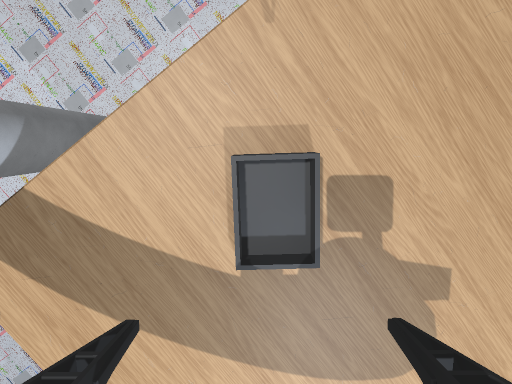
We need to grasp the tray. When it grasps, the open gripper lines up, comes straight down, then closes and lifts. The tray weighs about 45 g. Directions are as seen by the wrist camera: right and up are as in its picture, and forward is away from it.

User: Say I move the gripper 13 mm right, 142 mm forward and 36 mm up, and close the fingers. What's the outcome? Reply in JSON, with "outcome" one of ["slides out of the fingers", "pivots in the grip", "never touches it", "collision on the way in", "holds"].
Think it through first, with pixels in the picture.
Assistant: Open fingertips: (217, 210) and (333, 209)
Their height above the table: 21 mm
Way in: clear.
The fingers overlap it by 6 mm from their tips.
Width at the pads: 69 mm
Once gripped, the pads press on it head-on.
Weight: about 45 g
Center of mass: (275, 209), 2 mm horizontally from the middle of where it's gripped
The pads can hold that.
Answer: {"outcome": "holds"}

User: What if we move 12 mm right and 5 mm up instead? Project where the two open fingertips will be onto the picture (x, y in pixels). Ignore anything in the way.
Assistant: (170, 312) and (418, 311)

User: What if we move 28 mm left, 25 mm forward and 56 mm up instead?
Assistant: (97, 182) and (303, 179)

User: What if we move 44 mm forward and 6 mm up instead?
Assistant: (170, 278) and (352, 276)

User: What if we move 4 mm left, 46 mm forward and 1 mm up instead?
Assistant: (163, 287) and (343, 285)
